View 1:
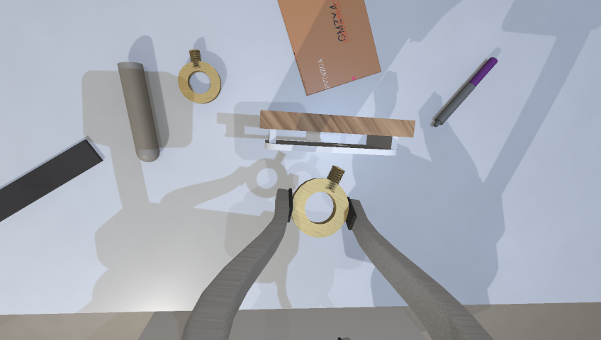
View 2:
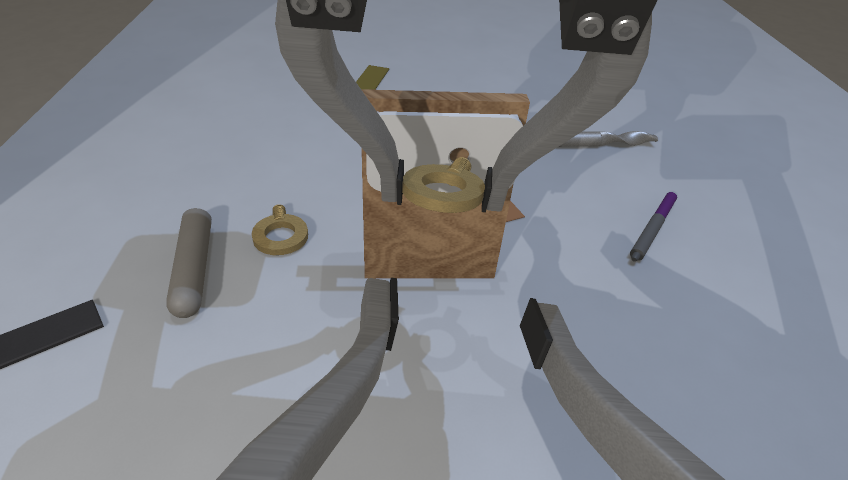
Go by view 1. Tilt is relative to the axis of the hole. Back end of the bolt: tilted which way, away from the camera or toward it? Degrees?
Toward the camera, 17.5°

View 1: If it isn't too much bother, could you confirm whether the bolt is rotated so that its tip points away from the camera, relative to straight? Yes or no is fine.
Yes

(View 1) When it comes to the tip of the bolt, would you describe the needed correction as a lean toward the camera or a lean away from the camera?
Toward

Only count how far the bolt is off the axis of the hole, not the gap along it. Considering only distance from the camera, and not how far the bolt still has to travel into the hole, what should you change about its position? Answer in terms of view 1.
Move it farther from the camera

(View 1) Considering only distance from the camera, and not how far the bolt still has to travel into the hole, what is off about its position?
It is too close to the camera

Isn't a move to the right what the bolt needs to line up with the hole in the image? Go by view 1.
No

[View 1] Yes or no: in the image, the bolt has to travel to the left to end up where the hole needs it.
Yes

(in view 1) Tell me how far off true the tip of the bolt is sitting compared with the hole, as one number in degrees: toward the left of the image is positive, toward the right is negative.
-21.4°

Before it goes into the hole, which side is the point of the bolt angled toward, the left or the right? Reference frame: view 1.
It's angled toward the right.

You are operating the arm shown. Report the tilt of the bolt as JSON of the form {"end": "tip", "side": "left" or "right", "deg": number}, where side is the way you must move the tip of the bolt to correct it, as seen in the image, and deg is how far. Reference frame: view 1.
{"end": "tip", "side": "left", "deg": 21.4}
